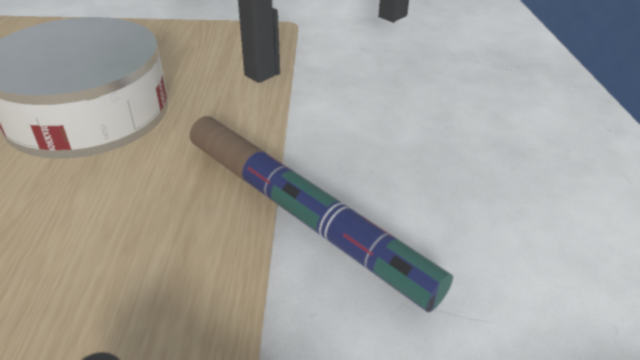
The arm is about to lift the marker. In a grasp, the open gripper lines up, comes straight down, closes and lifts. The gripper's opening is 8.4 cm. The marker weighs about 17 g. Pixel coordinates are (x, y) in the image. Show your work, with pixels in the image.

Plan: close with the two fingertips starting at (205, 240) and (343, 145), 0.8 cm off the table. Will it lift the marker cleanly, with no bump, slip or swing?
Way in: clear.
The fingers overlap it by 0.8 cm from their tips.
Width at the pads: 1.6 cm
Once gripped, the pads press on it about 5° from head-on.
Weight: about 17 g
Center of mass: (301, 198), 1.1 cm horizontally from the middle of where it's gripped
The pads can hold that.
Answer: Yes
